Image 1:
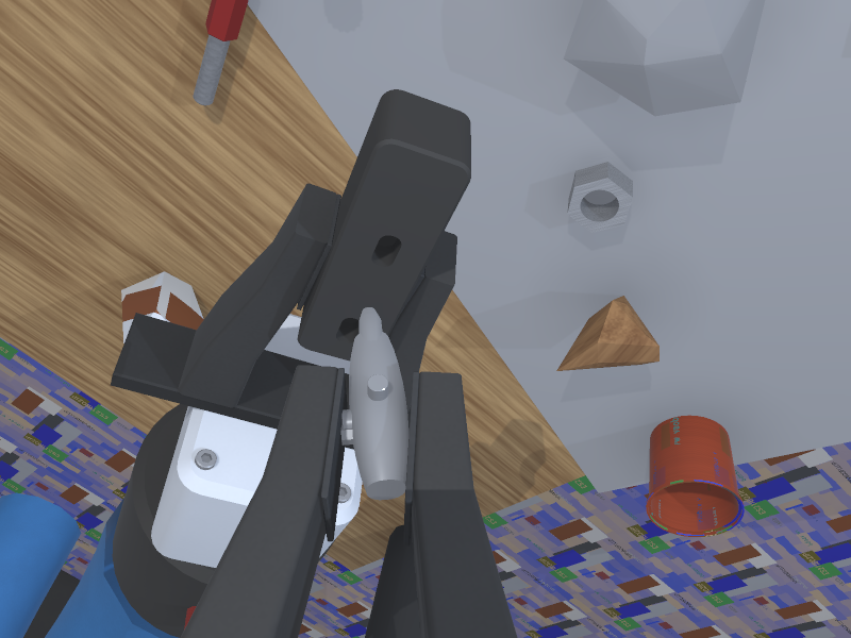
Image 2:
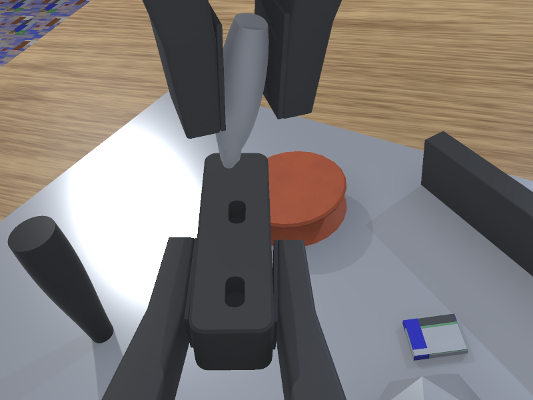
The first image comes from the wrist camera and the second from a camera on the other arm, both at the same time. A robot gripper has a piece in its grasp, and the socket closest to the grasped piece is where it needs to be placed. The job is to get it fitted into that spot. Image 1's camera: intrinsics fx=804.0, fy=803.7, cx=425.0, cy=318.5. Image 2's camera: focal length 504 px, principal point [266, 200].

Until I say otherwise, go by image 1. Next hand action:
Swing the piece's tail end 9° left and 3° towards the camera, pivoting on its leading end. Turn it 19° clockwise, as seen from its tail end. Move the piece 1.9 mm right. Then push it straight in.
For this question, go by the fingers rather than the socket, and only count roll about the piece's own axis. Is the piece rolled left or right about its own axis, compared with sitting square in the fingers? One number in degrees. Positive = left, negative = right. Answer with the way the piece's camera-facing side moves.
0
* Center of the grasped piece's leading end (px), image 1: [368, 315]
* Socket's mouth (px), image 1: [386, 251]
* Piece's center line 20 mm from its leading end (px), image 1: [378, 412]
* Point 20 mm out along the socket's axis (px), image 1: [378, 329]
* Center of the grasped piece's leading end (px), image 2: [226, 161]
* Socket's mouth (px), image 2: [236, 211]
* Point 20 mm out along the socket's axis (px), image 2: [234, 148]
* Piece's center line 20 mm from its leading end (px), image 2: [240, 85]
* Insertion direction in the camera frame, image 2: [-0.02, 0.71, 0.70]
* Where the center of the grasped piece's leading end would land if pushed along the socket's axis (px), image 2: [229, 213]
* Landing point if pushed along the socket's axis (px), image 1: [376, 250]
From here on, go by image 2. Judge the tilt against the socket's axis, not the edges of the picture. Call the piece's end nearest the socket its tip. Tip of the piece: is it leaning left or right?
Left.
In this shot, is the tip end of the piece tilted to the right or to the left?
It's tilted to the left.
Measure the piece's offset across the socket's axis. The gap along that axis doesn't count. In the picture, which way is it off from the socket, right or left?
left
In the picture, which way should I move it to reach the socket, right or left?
right
